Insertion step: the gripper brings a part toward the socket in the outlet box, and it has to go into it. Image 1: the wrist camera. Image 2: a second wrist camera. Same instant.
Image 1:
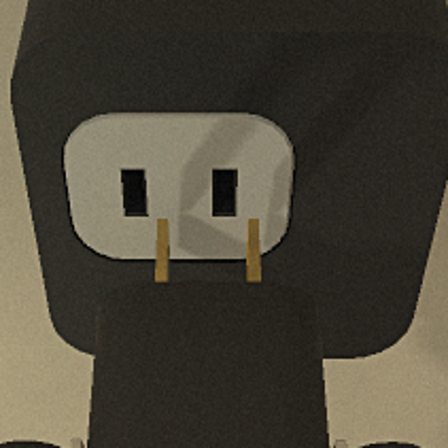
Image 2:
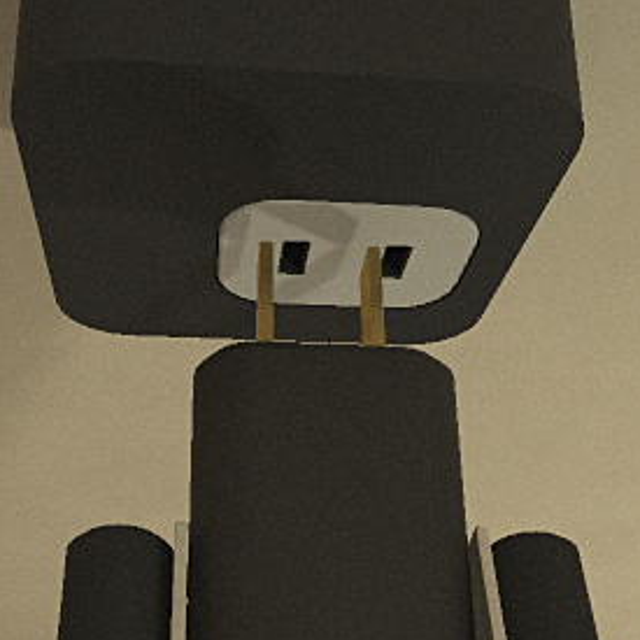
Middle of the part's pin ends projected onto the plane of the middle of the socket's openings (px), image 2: (317, 238)
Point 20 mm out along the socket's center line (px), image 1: (176, 293)
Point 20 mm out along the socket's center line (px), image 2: (347, 408)

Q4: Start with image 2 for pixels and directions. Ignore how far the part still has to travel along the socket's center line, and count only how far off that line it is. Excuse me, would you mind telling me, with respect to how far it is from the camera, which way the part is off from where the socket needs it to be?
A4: Too near the camera

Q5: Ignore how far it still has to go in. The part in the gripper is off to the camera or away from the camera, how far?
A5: To the camera, 5 mm.
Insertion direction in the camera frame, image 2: [-0.01, -0.95, 0.32]

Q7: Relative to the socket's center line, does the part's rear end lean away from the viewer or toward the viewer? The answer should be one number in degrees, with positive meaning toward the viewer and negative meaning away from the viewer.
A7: 4

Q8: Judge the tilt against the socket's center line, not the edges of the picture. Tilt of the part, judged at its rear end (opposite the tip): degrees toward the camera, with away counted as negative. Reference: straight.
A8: 4°
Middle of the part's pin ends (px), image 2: (317, 257)
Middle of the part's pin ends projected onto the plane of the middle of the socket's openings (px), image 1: (208, 220)
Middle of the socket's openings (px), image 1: (179, 193)
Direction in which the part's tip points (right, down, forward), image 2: [-0.02, -0.92, 0.39]
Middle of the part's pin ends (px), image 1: (207, 232)
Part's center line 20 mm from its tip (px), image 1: (208, 342)
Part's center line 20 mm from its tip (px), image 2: (321, 406)
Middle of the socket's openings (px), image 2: (344, 260)

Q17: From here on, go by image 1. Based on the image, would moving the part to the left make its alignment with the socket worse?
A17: No
